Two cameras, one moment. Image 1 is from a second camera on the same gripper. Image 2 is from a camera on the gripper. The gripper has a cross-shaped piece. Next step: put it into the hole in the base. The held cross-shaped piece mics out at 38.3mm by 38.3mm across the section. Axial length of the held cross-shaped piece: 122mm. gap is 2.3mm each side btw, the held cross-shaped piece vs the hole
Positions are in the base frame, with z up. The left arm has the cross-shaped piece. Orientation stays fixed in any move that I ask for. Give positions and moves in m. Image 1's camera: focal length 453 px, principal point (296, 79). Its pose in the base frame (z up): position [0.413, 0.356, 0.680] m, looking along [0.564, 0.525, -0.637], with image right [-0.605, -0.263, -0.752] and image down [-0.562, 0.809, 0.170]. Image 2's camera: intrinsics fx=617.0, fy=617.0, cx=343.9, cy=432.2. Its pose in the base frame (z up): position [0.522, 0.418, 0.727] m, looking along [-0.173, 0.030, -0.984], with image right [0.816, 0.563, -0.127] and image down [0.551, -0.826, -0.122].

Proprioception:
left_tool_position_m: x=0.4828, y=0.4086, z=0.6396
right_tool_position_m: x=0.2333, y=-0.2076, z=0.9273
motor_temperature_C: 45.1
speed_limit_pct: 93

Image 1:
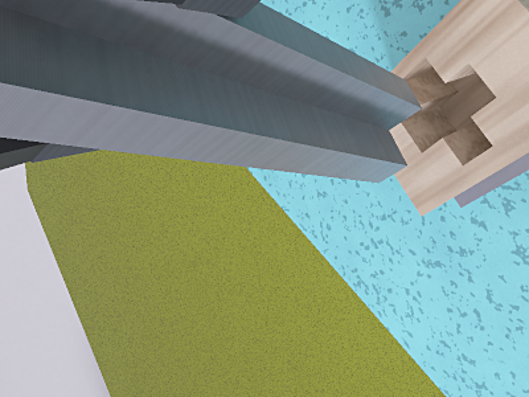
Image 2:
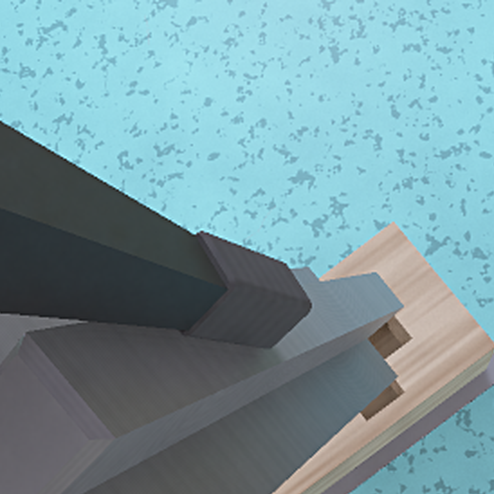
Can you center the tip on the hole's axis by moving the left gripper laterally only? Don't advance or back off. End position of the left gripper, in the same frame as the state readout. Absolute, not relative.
x=0.4784, y=0.4103, z=0.6396
